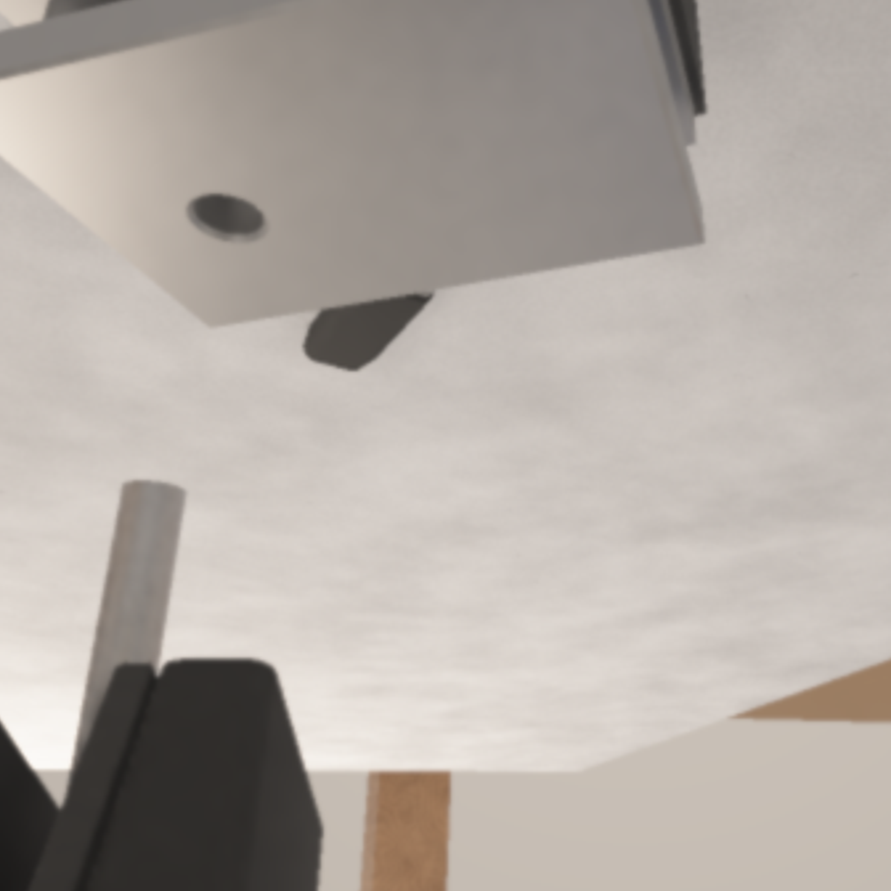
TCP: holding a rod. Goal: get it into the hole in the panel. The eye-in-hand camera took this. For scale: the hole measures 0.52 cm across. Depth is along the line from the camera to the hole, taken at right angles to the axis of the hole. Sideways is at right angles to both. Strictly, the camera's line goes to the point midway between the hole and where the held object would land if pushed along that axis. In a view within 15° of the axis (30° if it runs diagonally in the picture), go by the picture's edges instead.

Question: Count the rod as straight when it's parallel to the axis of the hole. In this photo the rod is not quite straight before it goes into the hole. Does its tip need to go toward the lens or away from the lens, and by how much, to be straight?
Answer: Away from the lens, 5.6°
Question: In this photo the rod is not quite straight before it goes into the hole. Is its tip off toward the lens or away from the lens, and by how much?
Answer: Toward the lens, 5.6°
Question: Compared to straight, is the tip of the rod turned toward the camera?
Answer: Yes
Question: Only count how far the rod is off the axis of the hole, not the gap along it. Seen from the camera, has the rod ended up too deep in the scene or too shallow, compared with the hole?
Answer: Too deep
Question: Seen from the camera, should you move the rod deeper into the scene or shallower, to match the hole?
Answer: Shallower
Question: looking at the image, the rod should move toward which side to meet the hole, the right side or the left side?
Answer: the right side
